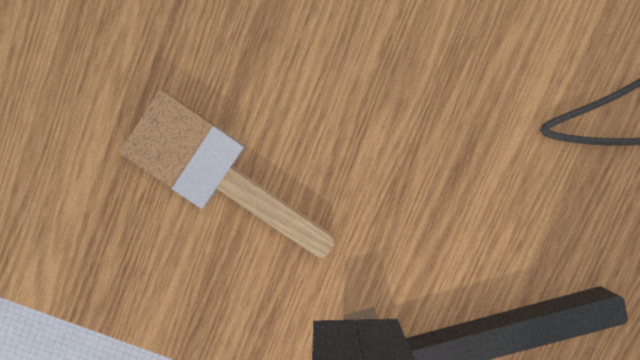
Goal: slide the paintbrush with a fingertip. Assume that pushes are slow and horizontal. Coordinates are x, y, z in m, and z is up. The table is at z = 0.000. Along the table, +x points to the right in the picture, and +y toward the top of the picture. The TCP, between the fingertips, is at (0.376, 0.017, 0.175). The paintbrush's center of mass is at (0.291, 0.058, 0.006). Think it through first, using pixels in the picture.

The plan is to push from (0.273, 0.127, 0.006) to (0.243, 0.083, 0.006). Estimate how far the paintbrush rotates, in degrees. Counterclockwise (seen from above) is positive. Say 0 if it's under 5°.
Center of mass: (217, 172)
Path: (190, 75) to (150, 137)
Looking along the push, its line passes 0.054 m right of the center of mass.
Pushing on the right turns it counterclockwise.
Answer: 27
